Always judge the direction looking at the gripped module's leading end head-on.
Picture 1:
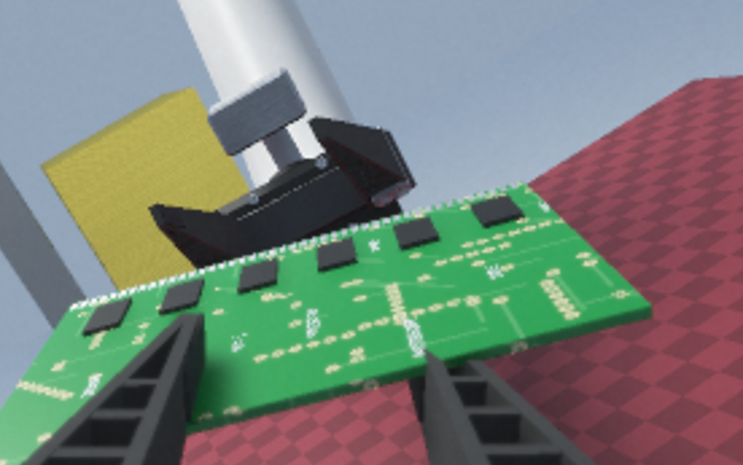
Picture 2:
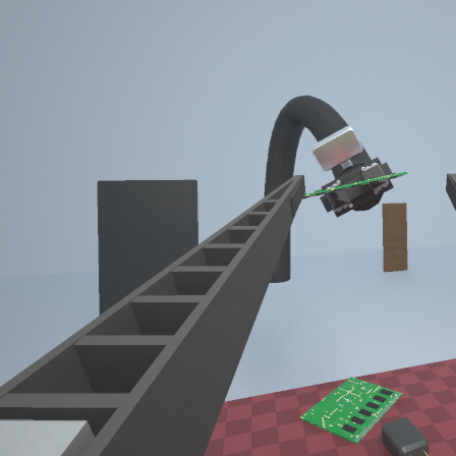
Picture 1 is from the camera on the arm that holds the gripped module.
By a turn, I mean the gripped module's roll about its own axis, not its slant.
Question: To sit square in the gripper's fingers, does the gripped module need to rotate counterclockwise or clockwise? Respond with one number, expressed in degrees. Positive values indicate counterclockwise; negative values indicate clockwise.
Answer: 15.2
